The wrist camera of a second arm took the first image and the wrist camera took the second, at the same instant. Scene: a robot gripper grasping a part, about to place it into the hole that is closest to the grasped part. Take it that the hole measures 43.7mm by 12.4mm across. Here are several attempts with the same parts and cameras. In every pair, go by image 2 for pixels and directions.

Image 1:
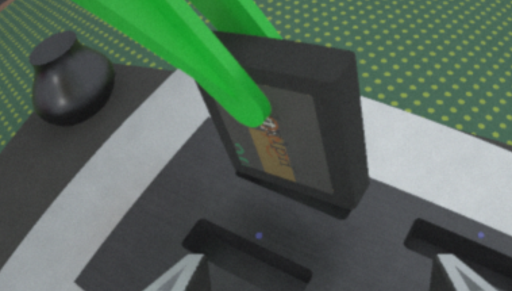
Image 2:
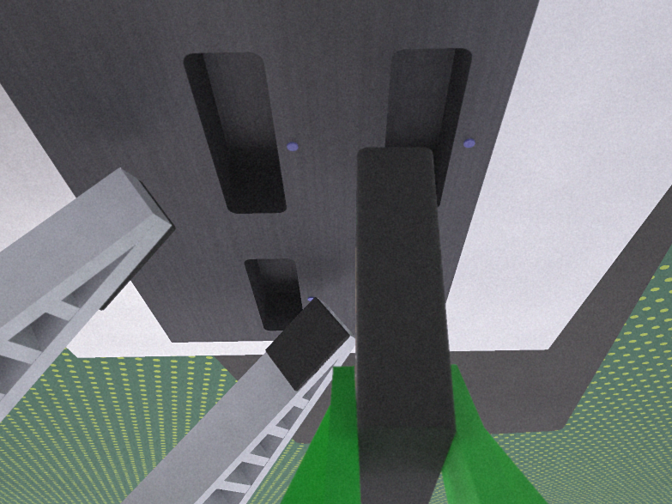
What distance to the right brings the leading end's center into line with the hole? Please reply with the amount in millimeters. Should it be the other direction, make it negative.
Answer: +6.6
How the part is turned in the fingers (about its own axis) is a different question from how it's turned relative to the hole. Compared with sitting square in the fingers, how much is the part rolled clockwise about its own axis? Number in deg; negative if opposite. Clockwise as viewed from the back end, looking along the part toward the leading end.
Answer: 0
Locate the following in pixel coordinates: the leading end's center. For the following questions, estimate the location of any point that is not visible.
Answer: (388, 233)

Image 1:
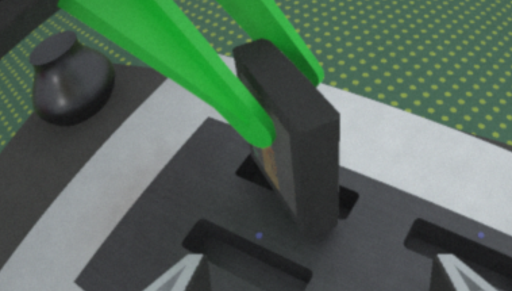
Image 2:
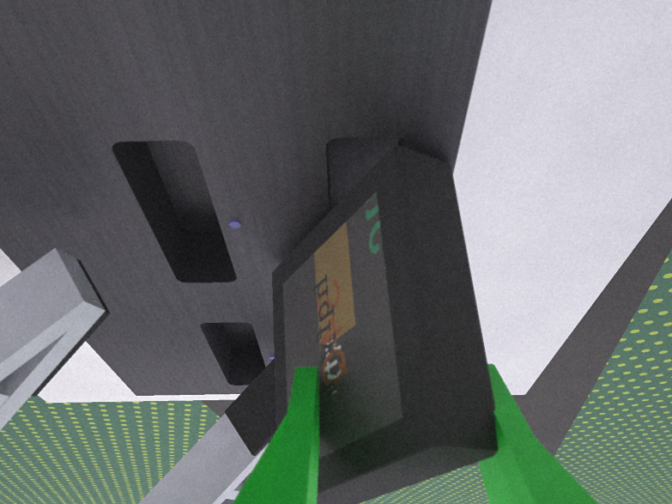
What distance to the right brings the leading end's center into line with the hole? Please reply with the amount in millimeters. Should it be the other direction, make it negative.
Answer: +2.3
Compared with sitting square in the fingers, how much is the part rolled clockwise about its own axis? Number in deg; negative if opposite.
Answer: +32
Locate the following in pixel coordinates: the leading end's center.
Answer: (351, 226)

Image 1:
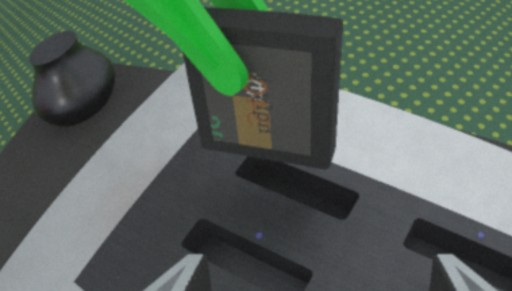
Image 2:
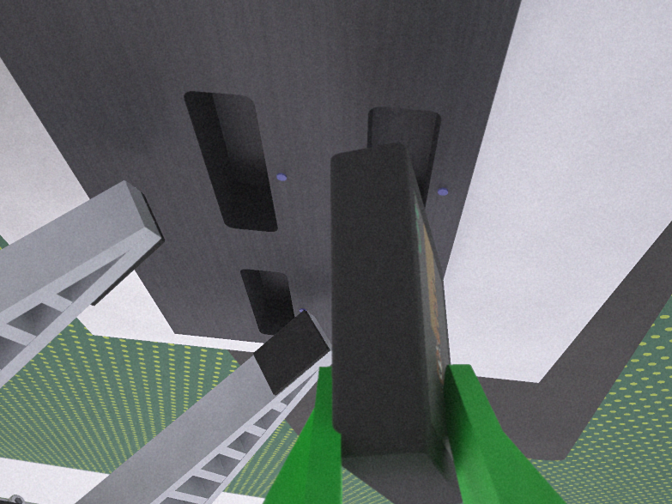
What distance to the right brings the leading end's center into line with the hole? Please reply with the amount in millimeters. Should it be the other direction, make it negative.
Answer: -0.2
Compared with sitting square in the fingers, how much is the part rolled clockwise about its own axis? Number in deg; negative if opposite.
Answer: -15
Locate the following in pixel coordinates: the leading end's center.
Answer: (394, 223)
